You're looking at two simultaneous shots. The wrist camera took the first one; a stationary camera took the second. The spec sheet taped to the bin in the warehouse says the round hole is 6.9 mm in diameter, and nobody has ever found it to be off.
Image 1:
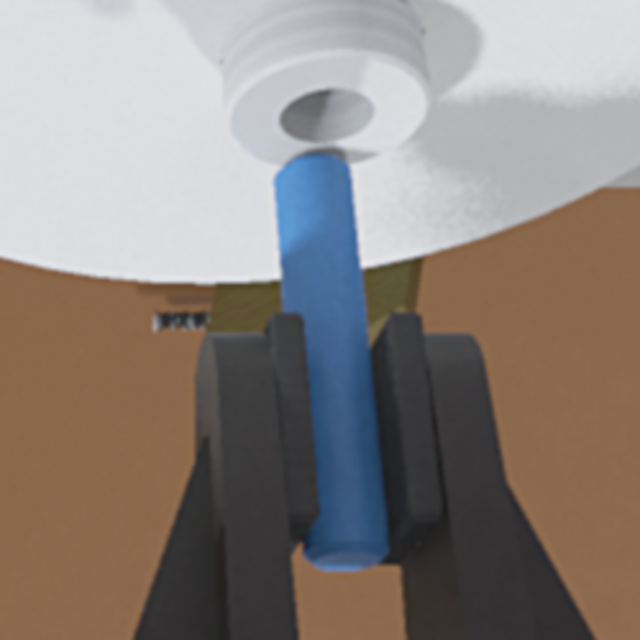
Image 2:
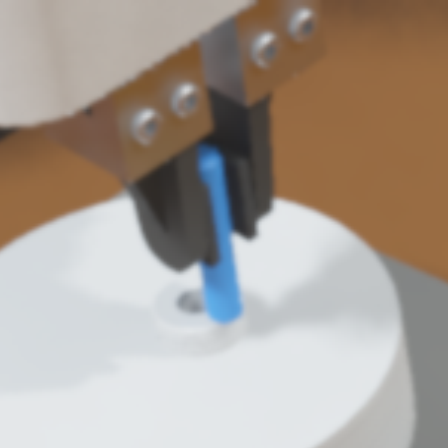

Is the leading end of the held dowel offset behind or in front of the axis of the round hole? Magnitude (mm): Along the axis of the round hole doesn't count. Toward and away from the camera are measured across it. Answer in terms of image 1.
6.4 mm behind
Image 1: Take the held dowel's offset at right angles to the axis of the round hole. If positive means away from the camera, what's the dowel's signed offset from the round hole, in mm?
+6.4 mm
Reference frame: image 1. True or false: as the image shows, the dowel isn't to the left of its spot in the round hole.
False
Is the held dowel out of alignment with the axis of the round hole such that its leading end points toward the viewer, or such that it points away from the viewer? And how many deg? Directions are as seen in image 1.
3 degrees toward
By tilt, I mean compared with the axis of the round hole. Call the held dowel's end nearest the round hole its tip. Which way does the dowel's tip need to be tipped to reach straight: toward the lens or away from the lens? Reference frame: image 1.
Away from the lens, by 3°.
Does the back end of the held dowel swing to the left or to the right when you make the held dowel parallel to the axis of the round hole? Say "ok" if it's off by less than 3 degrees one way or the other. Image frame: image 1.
ok
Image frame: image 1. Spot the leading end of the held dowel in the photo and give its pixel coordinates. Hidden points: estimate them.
(311, 169)
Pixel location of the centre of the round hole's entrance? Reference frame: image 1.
(326, 116)
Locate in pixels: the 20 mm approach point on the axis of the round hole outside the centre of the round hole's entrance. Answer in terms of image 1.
(345, 361)
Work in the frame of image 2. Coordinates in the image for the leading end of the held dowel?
(225, 314)
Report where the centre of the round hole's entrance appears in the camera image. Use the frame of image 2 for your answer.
(196, 301)
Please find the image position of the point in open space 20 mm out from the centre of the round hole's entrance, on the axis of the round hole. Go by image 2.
(173, 201)
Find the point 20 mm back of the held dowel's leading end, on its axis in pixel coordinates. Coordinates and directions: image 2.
(209, 215)
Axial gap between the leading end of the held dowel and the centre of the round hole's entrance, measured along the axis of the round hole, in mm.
0.3 mm
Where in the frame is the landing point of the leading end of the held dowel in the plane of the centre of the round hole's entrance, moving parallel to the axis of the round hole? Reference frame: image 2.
(226, 315)
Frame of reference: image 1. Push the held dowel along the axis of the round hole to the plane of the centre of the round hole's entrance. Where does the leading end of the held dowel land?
(311, 166)
